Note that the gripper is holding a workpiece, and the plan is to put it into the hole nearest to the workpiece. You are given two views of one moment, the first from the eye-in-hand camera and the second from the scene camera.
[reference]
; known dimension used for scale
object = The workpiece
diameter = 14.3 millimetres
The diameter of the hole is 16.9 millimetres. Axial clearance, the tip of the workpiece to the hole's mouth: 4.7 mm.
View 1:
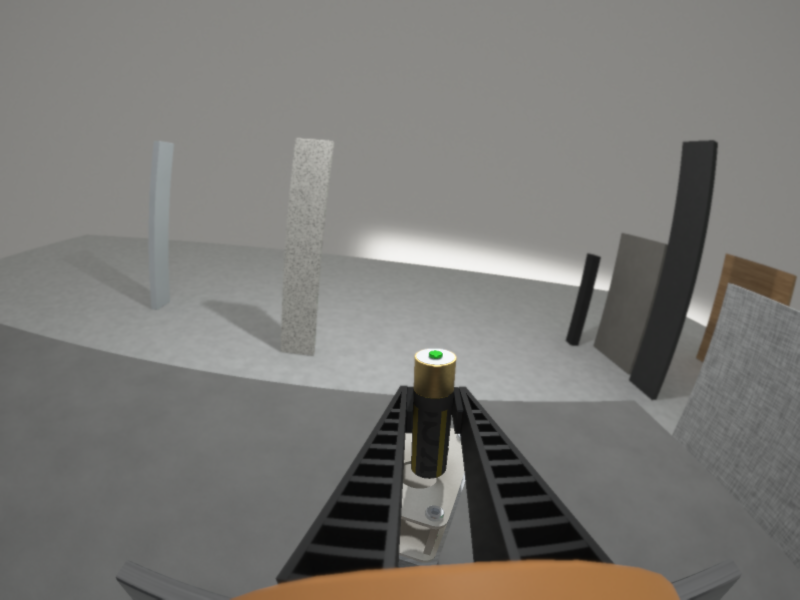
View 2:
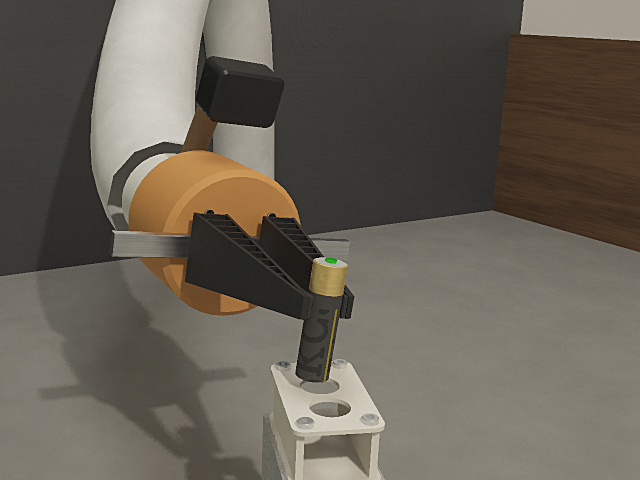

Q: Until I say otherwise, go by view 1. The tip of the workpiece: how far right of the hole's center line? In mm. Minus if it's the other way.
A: 3.9

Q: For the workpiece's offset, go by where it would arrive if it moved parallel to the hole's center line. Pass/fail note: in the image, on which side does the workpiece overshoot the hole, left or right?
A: Right

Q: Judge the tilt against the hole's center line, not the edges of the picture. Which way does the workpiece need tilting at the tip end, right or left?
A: Left

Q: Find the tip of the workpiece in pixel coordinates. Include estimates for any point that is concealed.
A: (428, 467)

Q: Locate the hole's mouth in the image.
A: (417, 474)

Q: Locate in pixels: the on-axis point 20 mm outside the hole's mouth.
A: (425, 437)

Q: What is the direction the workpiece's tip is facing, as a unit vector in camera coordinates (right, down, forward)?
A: [-0.01, 0.96, 0.27]

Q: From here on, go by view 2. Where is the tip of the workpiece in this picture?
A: (311, 376)

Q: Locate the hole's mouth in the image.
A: (319, 385)

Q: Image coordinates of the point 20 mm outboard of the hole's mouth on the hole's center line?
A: (322, 341)

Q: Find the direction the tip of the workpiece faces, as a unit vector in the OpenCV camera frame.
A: [-0.16, 0.96, 0.21]

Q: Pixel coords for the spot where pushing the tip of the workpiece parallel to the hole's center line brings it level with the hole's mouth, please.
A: (311, 386)

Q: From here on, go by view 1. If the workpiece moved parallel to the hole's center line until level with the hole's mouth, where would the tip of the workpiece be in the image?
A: (426, 475)

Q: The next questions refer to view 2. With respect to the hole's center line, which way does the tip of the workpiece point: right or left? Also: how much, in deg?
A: 6° left

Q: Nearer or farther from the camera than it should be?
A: nearer

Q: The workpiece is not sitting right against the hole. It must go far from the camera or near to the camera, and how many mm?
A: Far from the camera, by 1.6 mm.
